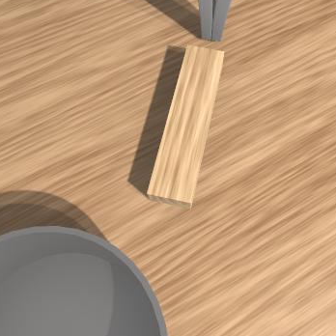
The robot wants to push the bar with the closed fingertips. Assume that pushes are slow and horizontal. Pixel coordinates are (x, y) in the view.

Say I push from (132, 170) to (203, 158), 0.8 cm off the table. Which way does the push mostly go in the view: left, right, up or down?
right

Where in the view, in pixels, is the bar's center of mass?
(189, 122)

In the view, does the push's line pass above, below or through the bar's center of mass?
Below it

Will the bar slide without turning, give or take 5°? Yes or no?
No
